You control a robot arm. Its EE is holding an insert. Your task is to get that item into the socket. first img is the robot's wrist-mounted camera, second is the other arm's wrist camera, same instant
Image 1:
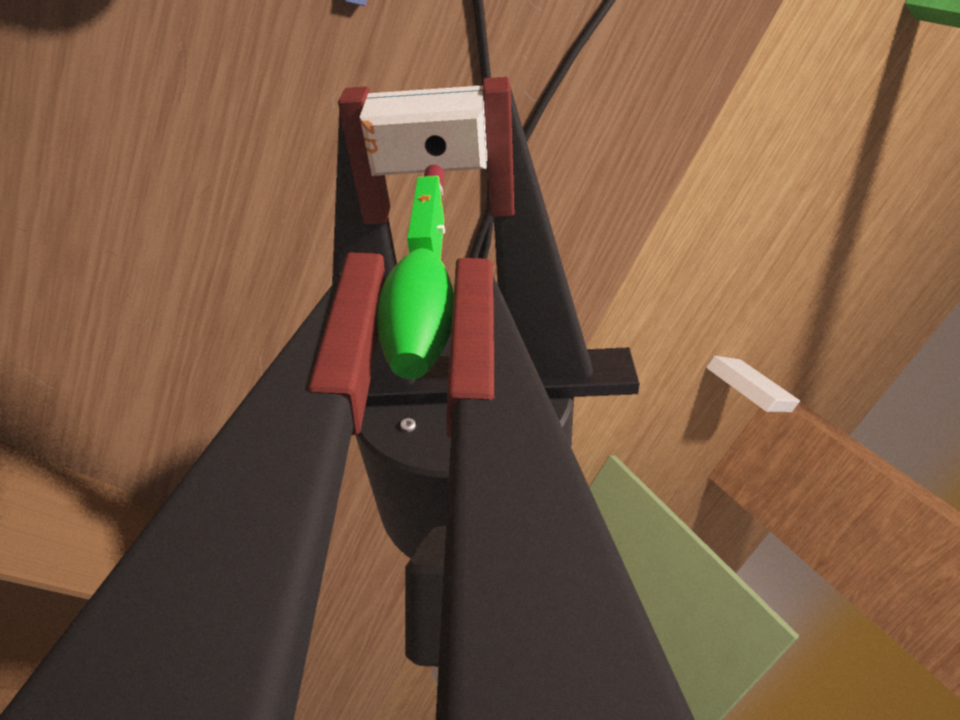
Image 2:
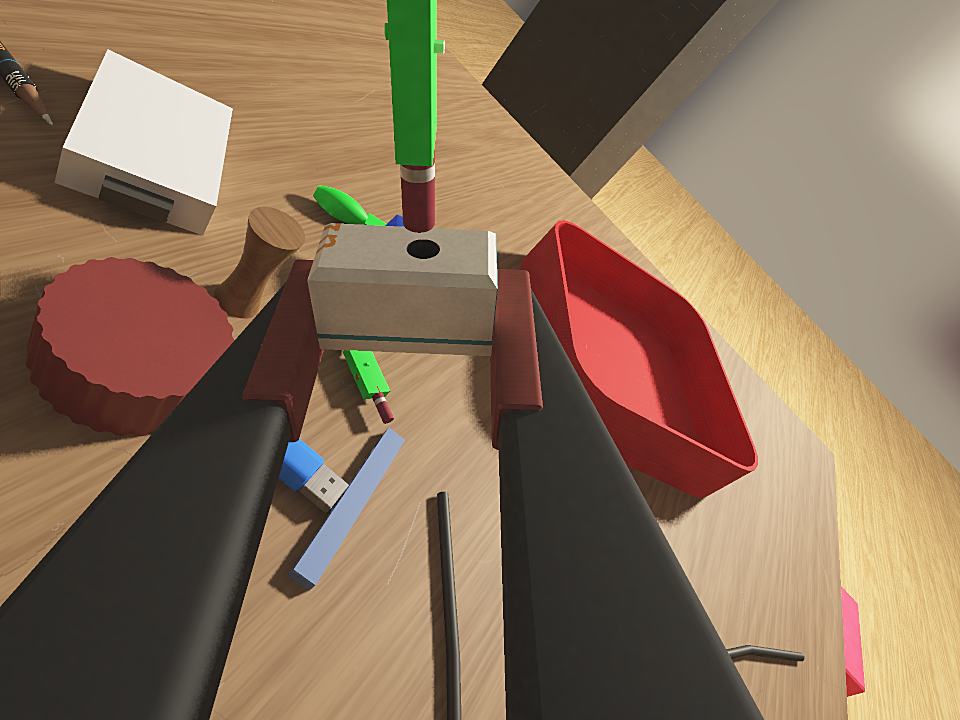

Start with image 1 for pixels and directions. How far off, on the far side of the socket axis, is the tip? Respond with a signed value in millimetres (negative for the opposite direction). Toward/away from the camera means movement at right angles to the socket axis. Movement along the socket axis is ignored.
3.5
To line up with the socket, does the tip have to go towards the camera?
Yes
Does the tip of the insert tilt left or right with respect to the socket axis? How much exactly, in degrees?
0°
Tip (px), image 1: [434, 173]
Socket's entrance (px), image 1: [435, 145]
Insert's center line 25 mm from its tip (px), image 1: [426, 231]
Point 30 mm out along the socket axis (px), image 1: [427, 211]
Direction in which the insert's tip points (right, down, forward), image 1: [0.01, -0.70, 0.72]
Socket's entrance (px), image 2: [423, 248]
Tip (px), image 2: [419, 224]
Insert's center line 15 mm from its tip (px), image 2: [416, 123]
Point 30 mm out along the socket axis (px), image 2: [420, 45]
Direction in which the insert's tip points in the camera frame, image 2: [-0.05, 0.69, 0.72]
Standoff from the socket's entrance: 6.9 mm
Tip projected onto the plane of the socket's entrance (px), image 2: [419, 262]
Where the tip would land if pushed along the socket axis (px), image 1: [436, 159]
